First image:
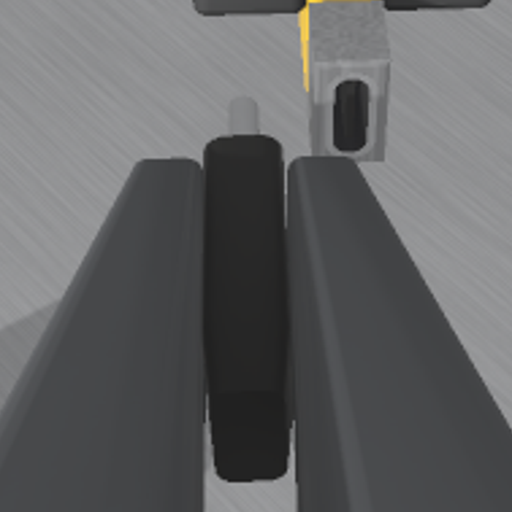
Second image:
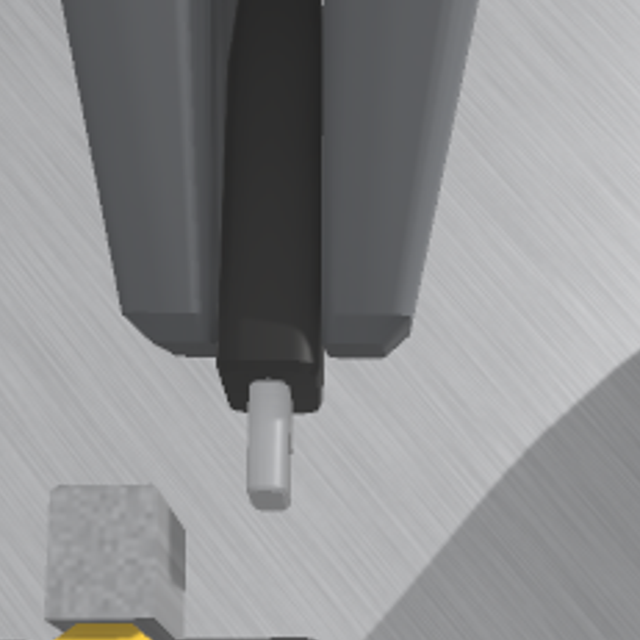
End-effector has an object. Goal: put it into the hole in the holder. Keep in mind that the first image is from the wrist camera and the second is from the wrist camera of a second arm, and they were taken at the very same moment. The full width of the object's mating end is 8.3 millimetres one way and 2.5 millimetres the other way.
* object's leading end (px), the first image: (244, 131)
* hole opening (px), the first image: (350, 116)
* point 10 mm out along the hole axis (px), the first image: (360, 201)
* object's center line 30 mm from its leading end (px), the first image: (248, 401)
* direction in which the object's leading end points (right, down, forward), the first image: [-0.05, -0.66, 0.75]
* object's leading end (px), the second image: (268, 501)
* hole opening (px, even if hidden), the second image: (122, 506)
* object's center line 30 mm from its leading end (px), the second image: (280, 60)
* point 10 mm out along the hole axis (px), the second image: (127, 354)
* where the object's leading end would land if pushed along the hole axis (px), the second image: (268, 507)
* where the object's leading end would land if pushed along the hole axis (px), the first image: (244, 128)
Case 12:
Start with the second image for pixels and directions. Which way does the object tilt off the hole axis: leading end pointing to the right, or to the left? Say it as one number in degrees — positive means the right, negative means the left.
-1
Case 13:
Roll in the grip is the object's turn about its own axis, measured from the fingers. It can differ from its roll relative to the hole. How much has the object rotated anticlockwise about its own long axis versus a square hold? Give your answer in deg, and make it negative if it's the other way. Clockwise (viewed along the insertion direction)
2
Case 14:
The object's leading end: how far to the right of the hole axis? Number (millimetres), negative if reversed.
9.1
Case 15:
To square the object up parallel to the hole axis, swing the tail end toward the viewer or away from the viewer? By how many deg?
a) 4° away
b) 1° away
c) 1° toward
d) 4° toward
a
